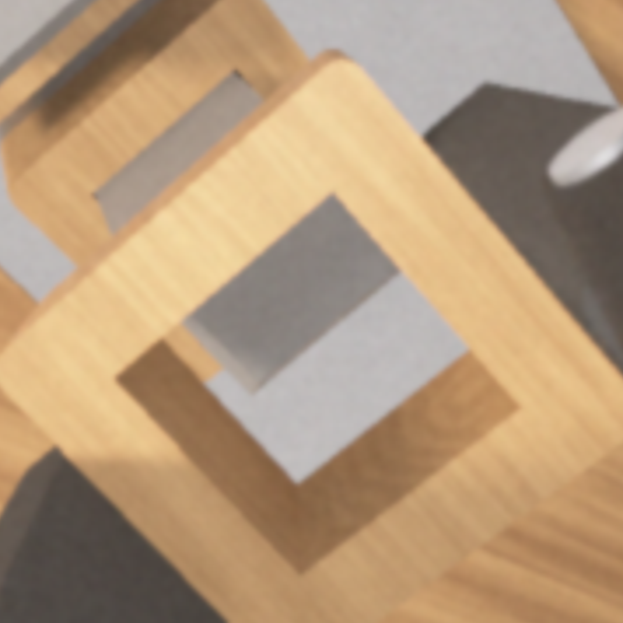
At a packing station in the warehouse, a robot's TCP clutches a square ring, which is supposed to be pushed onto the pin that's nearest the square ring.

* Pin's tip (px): [273, 274]
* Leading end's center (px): [310, 326]
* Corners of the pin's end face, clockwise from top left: [151, 273], [290, 154], [389, 275], [258, 383]
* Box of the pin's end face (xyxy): [151, 154, 389, 383]
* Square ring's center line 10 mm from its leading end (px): [312, 357]
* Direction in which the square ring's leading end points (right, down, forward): [0.05, -0.26, 0.96]
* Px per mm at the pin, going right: 8.5
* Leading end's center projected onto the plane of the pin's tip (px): [274, 274]
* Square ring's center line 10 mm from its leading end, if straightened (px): [342, 372]
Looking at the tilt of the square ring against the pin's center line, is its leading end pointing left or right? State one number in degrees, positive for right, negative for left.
16
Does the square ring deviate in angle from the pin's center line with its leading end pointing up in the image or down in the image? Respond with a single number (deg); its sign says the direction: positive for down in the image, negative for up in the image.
10
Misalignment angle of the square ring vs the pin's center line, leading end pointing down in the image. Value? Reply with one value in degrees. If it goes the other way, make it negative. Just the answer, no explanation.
10
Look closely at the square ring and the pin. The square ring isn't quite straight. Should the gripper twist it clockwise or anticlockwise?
clockwise
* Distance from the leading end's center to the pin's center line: 0.1 mm
